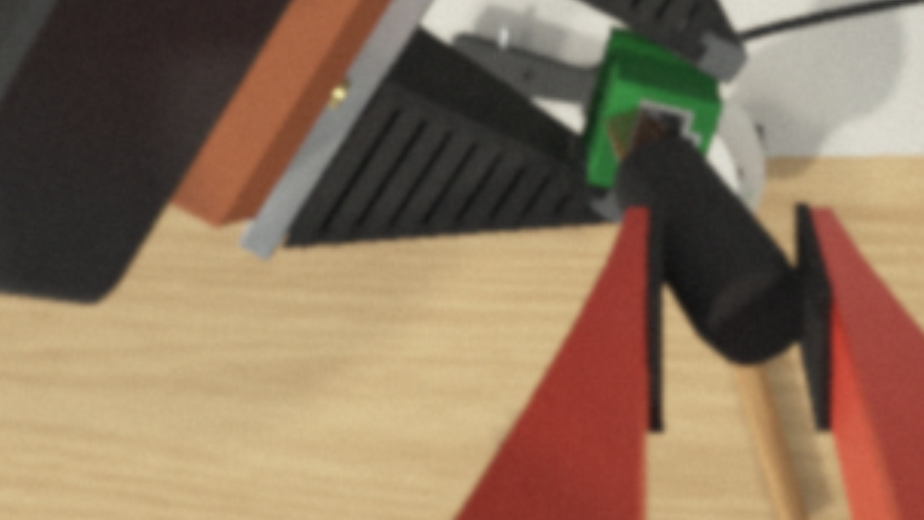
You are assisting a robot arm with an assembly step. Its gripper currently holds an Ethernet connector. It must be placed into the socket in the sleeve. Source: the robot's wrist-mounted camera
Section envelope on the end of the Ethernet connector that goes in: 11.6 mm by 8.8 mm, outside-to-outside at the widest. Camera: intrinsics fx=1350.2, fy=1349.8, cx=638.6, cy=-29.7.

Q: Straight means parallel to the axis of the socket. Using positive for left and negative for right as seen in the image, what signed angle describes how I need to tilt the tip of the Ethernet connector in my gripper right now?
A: -14.4°
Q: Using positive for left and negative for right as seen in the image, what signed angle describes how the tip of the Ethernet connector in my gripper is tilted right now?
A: 14.4°
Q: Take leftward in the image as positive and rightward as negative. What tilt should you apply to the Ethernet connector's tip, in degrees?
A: -14.4°
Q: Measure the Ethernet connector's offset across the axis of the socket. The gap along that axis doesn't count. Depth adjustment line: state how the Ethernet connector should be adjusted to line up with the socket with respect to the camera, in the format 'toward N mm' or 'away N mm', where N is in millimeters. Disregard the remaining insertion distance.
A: away 1 mm
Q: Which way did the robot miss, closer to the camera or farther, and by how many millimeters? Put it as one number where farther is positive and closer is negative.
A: -1 mm
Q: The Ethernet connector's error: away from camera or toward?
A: Toward the camera.
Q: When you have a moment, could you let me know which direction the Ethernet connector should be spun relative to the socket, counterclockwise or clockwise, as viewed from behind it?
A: Clockwise
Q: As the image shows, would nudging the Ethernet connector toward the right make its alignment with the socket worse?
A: No
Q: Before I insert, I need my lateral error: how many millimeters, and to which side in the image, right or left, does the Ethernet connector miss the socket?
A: 3 mm, left
